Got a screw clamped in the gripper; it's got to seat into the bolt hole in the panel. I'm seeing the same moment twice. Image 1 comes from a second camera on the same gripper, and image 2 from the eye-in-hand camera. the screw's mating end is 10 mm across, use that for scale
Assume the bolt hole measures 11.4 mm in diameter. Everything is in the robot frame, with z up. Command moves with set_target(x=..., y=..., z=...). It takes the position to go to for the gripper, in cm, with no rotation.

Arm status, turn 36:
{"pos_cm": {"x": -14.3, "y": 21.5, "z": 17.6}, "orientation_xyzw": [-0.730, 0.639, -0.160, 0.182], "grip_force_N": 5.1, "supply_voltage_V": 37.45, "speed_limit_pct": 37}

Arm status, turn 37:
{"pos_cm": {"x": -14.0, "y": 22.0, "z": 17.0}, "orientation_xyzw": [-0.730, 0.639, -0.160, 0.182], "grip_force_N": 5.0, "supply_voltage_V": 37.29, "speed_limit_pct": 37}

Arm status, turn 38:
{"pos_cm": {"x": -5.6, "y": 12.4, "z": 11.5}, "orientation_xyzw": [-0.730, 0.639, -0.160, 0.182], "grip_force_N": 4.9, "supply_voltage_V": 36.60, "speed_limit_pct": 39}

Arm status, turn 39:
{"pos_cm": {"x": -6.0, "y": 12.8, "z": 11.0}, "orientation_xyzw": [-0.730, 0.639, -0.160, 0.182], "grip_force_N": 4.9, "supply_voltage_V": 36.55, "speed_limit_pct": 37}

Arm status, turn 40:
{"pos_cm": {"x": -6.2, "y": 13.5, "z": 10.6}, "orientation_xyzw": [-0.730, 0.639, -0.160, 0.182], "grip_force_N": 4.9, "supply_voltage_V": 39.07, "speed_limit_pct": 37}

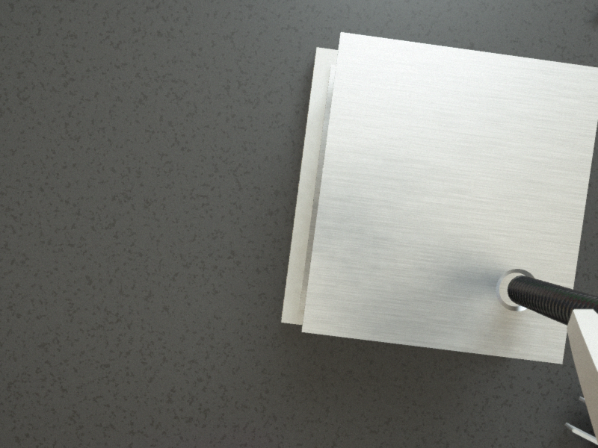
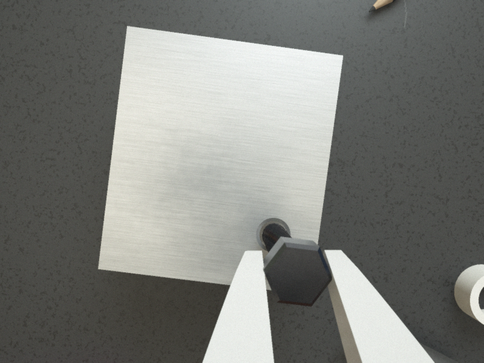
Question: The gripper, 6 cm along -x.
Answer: set_target(x=-12.2, y=13.5, z=10.6)
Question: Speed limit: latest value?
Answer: 37%
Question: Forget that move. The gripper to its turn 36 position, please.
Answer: set_target(x=-14.3, y=21.5, z=17.6)
